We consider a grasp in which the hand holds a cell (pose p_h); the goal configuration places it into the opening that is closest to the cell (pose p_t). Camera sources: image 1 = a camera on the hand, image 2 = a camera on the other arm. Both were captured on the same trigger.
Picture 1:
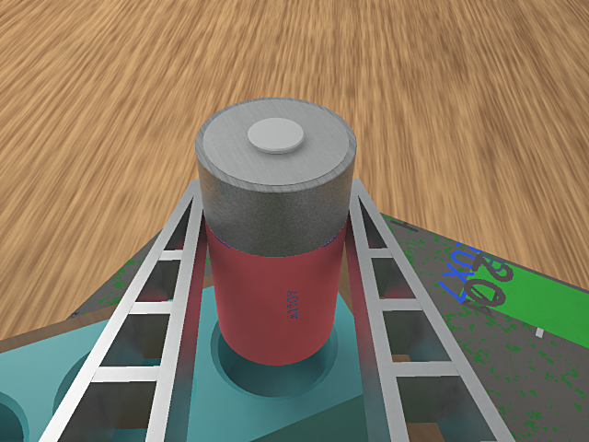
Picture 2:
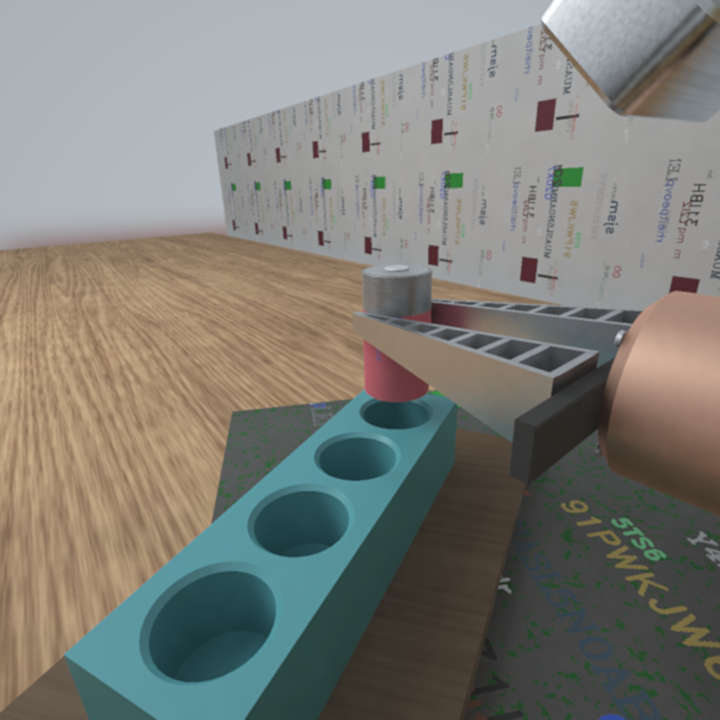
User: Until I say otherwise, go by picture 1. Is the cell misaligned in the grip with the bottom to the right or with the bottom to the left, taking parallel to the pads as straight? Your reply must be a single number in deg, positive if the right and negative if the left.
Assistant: -0.2
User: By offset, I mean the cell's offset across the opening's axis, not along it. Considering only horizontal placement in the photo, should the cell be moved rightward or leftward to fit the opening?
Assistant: It should be moved leftward.
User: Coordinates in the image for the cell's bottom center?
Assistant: (276,314)
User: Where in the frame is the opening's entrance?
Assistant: (274,340)
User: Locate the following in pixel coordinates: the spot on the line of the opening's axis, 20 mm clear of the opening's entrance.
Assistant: (274,300)
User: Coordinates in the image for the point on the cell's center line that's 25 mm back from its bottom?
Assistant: (276,256)
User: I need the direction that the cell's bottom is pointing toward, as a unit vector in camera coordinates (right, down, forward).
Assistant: [-0.02, 0.72, 0.70]
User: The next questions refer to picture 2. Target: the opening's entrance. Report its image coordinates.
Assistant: (396,411)
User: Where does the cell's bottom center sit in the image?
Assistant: (396,388)
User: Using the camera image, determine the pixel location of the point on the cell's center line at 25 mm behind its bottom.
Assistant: (396,342)
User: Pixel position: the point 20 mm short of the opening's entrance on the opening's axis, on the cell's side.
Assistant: (396,376)
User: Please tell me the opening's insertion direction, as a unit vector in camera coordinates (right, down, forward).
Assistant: [0.03, 0.93, 0.37]
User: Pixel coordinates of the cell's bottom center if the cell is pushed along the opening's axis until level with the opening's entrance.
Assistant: (396,410)
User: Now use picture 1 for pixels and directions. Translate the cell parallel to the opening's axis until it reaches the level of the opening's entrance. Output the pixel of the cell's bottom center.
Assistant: (276,339)
